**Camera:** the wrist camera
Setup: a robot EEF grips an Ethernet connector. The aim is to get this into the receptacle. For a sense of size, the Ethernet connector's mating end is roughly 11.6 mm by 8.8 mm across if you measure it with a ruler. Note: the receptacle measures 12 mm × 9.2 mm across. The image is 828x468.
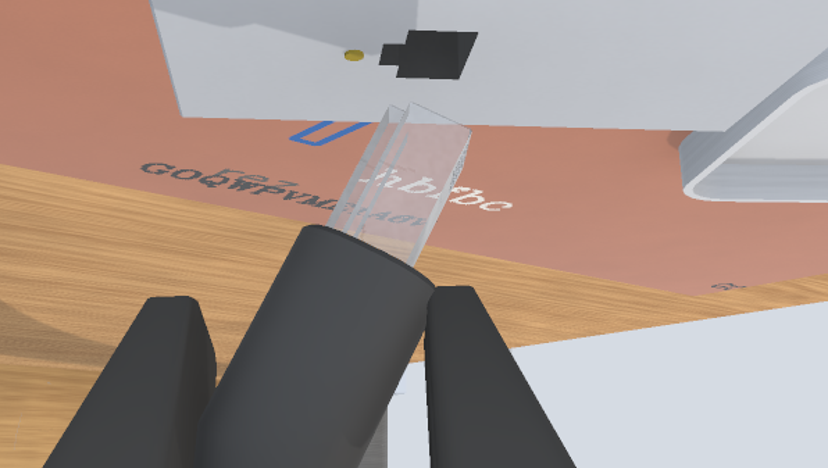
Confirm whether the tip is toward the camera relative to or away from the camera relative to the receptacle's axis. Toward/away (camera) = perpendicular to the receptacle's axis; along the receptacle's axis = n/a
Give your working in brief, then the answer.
Tip at (438, 134), receptacle at (435, 56)
Gap along the axis ≈ 9.0 mm
Pushed straight in, it lands at (436, 53)
Its miss has a component of 3.1 px toward the camera
Scale that way ≈ 3.97 px/mm
Offset = 3.1 / 3.97 = 0.8 mm
Answer: toward
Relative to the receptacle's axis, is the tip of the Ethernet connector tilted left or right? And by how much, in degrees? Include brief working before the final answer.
Tip at (438, 134)
30 mm back along its center line: (300, 405)
If it were straight, that would be at (446, 440)
The difference has a component of 144.9 px left
At about 10.73 px/mm, that's 144.9 / 10.73 = 13.5 mm
Its back end leans asin(13.5 / 30) = 27° that way, so its tip points right
Answer: right, 27°
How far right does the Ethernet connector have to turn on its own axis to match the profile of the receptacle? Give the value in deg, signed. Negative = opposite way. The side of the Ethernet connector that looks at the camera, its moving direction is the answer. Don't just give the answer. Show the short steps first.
Across its tip, its midline runs from (399, 116) to (478, 152)
Matched to the receptacle, that would run from (399, 115) to (477, 154)
So it's rolled about 5° left
Answer: 5
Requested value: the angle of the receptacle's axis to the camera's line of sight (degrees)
66°
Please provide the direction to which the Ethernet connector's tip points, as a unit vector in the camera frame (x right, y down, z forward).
[0.45, -0.85, 0.26]
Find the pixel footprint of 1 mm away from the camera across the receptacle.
3.9
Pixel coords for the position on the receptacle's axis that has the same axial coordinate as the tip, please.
(437, 137)
